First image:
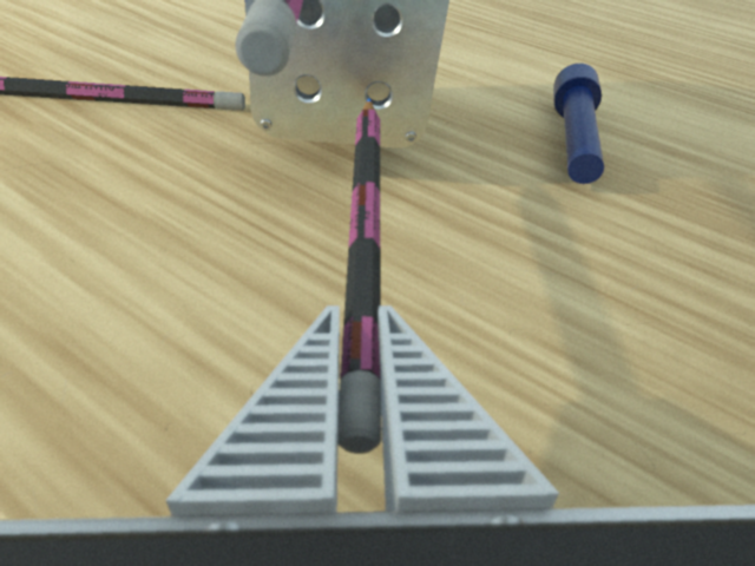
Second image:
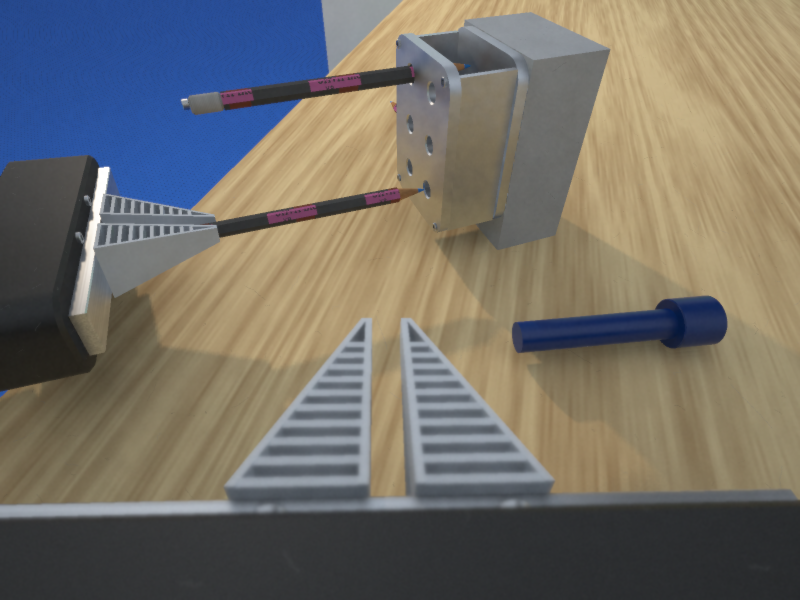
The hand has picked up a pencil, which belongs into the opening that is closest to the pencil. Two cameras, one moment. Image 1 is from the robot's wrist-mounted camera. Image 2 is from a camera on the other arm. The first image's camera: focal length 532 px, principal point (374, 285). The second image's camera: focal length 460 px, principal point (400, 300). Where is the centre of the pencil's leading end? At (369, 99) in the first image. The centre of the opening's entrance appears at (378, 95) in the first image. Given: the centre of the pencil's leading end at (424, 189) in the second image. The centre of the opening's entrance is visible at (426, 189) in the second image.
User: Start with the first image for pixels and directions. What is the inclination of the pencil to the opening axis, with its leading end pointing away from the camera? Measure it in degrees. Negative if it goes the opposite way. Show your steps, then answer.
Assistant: If it were straight, the pencil would be seen about 24° from end-on
It's seen about 24° from end-on
Its back end leans 24 - 24 = 0°
So: 0

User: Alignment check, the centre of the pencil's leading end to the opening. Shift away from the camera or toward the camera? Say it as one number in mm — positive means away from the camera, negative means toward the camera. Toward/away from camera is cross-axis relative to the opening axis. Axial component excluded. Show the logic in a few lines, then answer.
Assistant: The first image: leading end at (369, 99), opening at (378, 95)
The second image: leading end at (424, 189), opening at (426, 189)
Let g be the gap along the axis, d the offset away from the first image's camera, and s the offset to the right in the first image
s ≈ -3.5 mm
In the first image it looks 1.3 mm out along the axis: 0.41 g + 0.91 d + 0.02 s = 1.3
In the second image it looks 1.5 mm out along the axis: 0.93 g + 0.16 d - 0.32 s = 1.5
Solving: g = 0.2 mm, d = 1.4 mm
So: -1.4
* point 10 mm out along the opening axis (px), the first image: (379, 107)
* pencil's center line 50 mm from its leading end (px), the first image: (366, 171)
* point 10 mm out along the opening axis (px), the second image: (410, 193)
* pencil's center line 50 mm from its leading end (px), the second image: (337, 206)
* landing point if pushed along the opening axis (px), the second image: (424, 189)
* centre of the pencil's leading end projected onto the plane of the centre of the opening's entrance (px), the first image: (369, 99)
